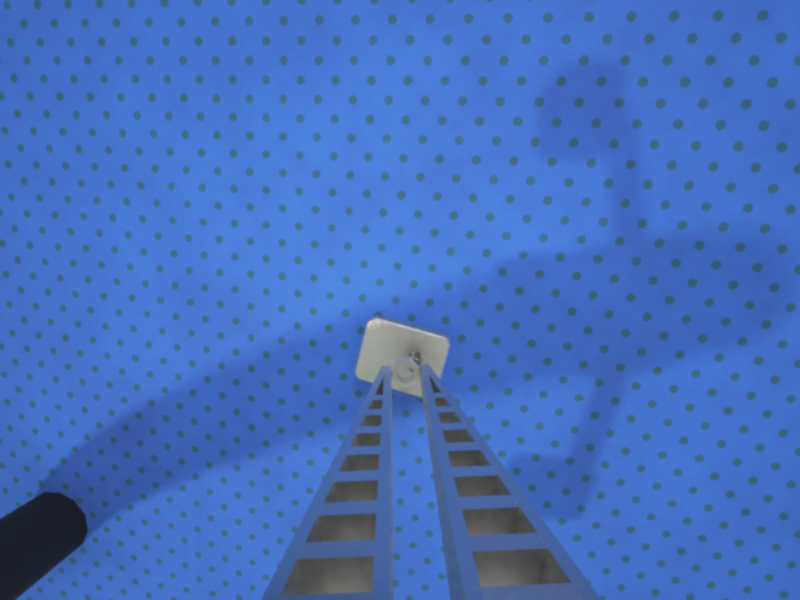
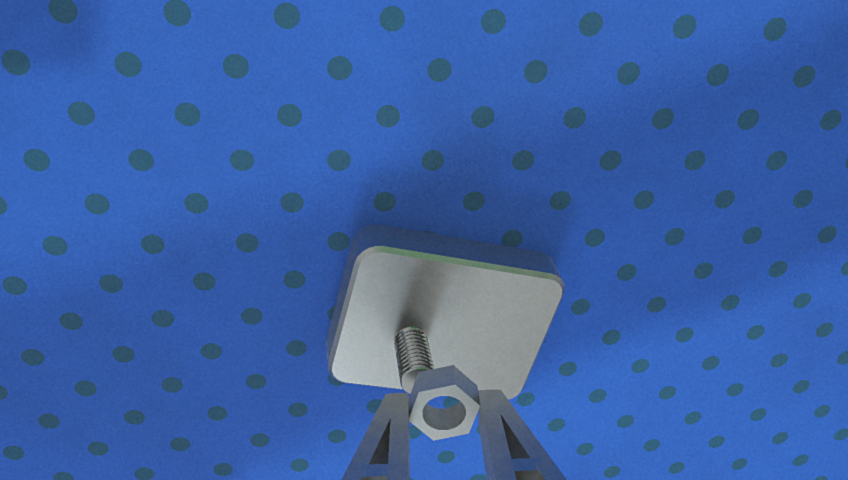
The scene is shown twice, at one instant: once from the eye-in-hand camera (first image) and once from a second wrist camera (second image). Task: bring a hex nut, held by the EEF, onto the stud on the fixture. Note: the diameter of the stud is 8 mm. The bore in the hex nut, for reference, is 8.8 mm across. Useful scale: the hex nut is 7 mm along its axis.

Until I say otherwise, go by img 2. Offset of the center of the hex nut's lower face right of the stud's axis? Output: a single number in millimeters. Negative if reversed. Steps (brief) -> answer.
Leading end at (442, 391), stud at (418, 381)
Gap along the axis ≈ 4.4 mm
Pushed straight on, it lands at (439, 377)
Its miss has a component of 21.3 px right
Scale that way ≈ 4.68 px/mm
Offset = 21.3 / 4.68 = 4.6 mm
Answer: 4.6

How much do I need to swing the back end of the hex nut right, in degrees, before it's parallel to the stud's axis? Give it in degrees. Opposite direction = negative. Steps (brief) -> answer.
Leading end at (442, 391)
10 mm back along its center line: (444, 423)
If it were straight, that would be at (450, 426)
The difference has a component of 4.8 px left
At about 5.06 px/mm, that's 4.8 / 5.06 = 0.9 mm
Its back end leans asin(0.9 / 10) = 5° that way, so its leading end points right
Answer: 5

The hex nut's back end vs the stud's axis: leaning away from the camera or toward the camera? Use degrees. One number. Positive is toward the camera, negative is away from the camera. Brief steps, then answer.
If it were straight, the hex nut would be seen about 43° from end-on
It's seen about 38° from end-on
Its back end leans 43 - 38 = 5° toward the camera, so its leading end points away from the camera
Answer: 5
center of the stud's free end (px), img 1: (414, 365)
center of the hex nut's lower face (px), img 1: (405, 369)
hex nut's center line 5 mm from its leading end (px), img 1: (405, 373)
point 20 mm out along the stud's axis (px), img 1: (412, 379)
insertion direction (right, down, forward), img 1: [0.09, -0.13, 0.99]
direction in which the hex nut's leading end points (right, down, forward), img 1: [-0.01, -0.20, 0.98]
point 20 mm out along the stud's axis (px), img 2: (431, 451)
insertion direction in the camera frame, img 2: [-0.13, -0.51, 0.85]
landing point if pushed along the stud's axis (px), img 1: (405, 366)
